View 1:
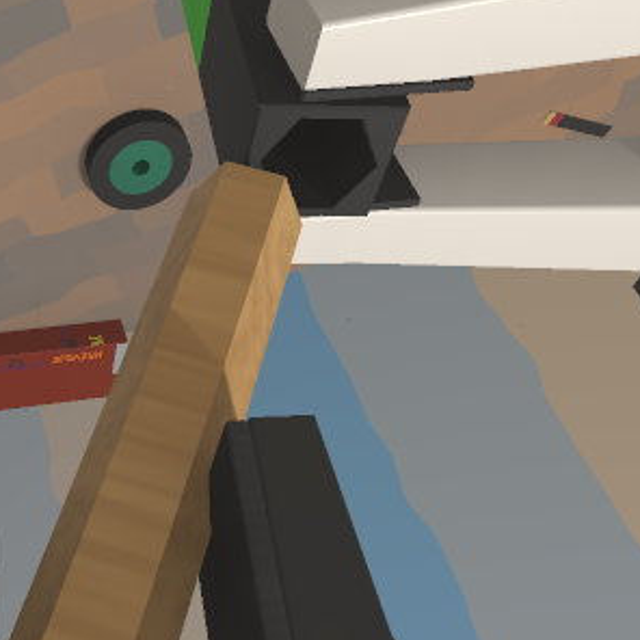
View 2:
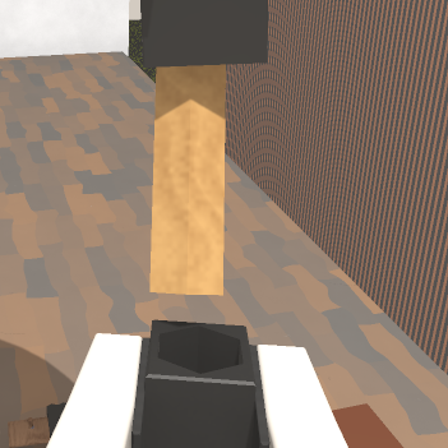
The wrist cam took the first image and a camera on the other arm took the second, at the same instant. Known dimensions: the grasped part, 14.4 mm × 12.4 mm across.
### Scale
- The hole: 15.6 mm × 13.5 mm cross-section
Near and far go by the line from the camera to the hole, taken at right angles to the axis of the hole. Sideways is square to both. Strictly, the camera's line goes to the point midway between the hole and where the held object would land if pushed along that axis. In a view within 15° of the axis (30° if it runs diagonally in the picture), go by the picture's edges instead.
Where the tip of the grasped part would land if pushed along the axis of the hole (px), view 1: (238, 181)
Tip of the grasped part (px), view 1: (245, 209)
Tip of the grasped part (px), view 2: (185, 292)
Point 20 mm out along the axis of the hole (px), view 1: (353, 281)
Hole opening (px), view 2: (199, 348)
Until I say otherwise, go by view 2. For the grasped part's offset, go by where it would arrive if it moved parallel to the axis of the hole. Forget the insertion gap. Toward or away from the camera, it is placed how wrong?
Too far away from the camera
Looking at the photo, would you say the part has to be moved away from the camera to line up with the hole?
No
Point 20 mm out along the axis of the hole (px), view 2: (205, 232)
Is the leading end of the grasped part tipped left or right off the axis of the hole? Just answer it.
Right
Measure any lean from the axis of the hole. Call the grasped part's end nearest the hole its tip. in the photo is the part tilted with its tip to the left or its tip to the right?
right
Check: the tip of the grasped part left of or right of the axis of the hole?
Left
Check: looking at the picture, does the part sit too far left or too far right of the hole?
Too far left
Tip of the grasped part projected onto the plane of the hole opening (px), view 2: (184, 320)
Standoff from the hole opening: 5.2 mm
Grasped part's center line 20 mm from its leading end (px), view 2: (188, 179)
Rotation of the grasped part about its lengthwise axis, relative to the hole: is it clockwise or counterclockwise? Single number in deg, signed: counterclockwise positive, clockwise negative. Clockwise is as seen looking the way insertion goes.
0.7
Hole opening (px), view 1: (317, 165)
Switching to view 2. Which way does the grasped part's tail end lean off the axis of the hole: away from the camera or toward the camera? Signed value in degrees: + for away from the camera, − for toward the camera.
22.4
